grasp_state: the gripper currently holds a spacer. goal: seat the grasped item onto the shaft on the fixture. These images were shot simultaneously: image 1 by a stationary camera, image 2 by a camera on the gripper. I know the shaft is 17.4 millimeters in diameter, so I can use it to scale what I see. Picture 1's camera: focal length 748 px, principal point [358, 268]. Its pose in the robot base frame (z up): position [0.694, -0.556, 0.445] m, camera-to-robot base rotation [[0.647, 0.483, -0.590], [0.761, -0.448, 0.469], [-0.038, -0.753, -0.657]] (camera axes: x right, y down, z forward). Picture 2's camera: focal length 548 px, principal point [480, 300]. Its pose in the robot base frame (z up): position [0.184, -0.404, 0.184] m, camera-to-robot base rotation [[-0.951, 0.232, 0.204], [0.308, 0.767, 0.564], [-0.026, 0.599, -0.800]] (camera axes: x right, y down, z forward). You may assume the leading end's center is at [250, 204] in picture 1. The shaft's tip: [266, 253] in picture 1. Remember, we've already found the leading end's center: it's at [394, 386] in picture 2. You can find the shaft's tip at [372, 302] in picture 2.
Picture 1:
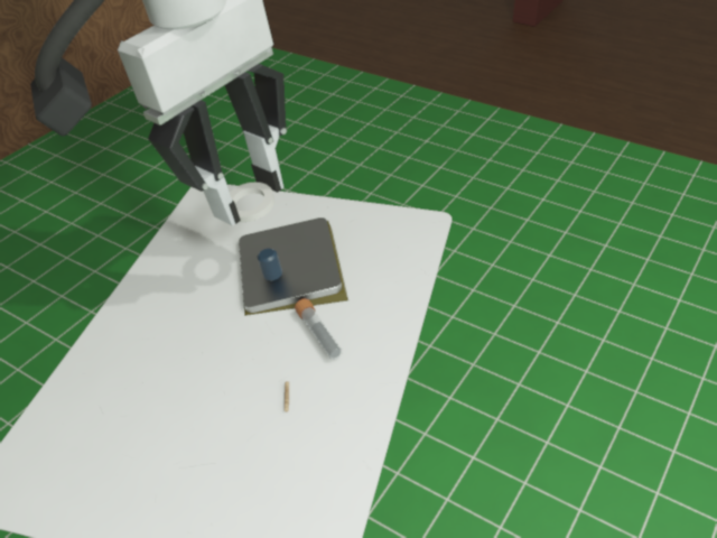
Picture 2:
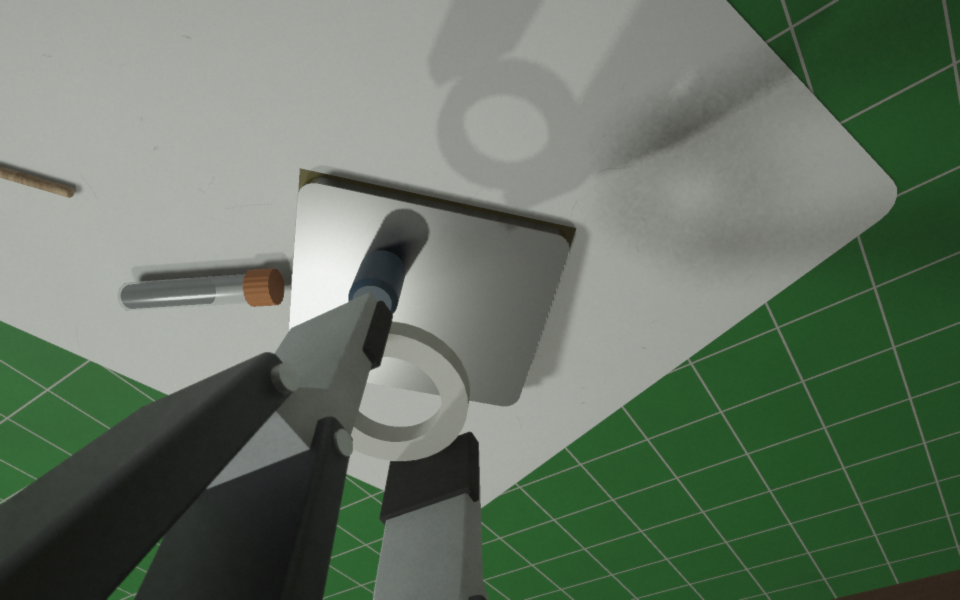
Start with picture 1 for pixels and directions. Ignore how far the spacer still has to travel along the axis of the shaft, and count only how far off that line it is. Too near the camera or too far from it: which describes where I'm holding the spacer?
Too far from it.
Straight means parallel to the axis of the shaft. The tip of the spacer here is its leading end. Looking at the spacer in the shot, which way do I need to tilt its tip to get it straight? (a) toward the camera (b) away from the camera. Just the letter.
a
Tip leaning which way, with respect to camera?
Away from the camera.
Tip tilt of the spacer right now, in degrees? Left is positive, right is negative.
-2°
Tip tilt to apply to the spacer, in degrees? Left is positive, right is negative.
+2°
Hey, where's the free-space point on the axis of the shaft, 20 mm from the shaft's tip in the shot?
[260, 235]
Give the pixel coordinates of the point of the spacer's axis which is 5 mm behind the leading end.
[248, 200]
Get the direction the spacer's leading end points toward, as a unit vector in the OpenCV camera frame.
[0.17, 0.67, 0.73]
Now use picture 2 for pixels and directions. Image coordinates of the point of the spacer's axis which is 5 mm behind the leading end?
[390, 398]
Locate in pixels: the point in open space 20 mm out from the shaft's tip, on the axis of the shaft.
[361, 335]
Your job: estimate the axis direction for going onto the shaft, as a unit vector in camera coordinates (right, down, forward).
[0.00, -0.50, 0.86]
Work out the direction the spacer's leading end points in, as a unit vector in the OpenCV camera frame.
[0.08, -0.46, 0.88]
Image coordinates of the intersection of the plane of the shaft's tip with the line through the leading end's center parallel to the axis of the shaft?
[411, 304]
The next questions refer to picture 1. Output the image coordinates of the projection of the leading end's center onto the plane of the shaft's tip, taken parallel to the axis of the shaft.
[262, 244]
